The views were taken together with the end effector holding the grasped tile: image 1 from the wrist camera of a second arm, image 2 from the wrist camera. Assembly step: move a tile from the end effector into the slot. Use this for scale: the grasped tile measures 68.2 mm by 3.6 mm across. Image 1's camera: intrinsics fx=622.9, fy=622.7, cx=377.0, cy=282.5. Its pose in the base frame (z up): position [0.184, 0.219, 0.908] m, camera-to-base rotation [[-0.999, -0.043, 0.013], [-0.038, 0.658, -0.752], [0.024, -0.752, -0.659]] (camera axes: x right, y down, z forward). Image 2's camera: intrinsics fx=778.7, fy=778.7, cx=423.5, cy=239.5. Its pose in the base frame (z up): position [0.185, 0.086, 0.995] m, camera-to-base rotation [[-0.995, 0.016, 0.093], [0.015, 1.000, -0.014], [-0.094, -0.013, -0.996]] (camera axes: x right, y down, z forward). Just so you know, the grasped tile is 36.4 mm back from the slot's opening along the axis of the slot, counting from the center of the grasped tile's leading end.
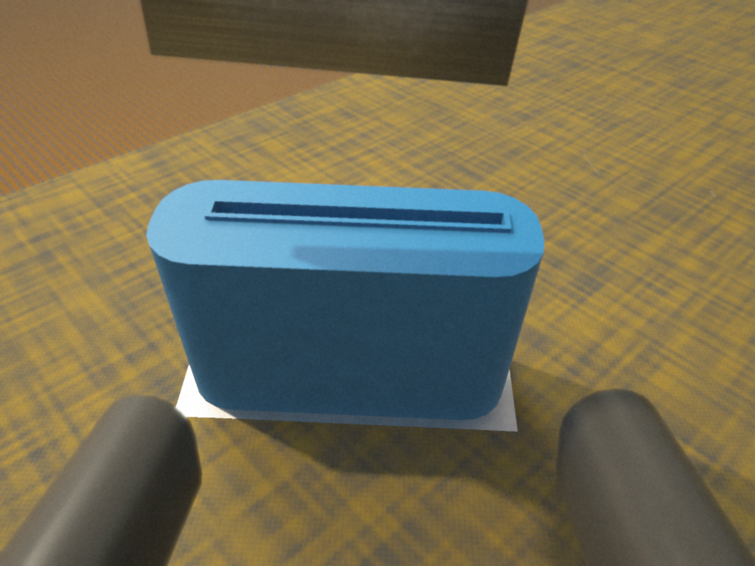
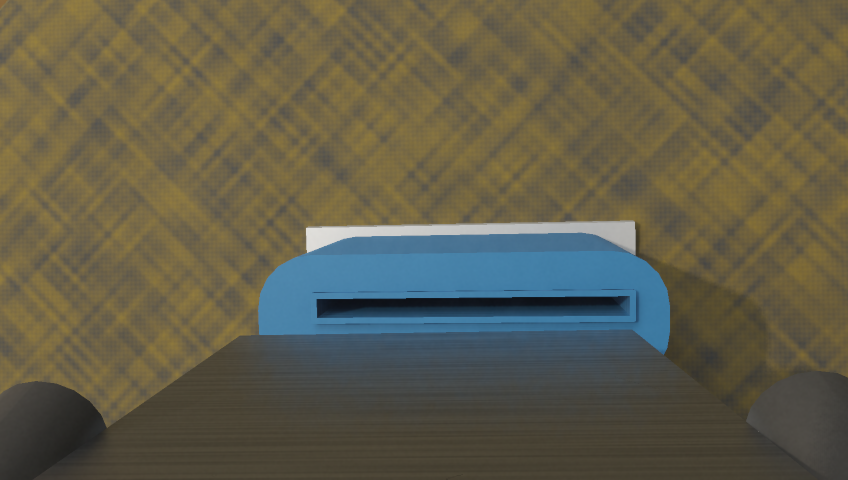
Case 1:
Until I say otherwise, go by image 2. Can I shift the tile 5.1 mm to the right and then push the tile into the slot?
No. Tilt the tile's rear end 3° to the left, pivoting on its leading end. Then make that move, and slide it straight in.
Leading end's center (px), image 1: x=331, y=66
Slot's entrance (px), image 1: x=358, y=212
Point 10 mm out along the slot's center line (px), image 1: x=358, y=178
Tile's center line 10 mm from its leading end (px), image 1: x=332, y=15
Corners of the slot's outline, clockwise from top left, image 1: x=214, y=201, x=503, y=212, x=505, y=224, x=210, y=212
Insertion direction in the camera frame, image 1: [-0.02, 0.69, 0.72]
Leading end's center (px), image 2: x=434, y=342
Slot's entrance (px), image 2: x=470, y=307
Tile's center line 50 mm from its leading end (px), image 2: x=422, y=433
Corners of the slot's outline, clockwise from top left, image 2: x=316, y=299, x=629, y=296, x=629, y=315, x=317, y=318
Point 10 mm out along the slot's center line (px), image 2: x=468, y=315
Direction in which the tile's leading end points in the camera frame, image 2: [0.04, -0.07, 1.00]
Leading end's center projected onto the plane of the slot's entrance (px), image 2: x=447, y=308
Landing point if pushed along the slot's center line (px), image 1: x=336, y=212

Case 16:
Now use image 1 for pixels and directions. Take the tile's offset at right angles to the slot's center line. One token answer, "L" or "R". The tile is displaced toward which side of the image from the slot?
L
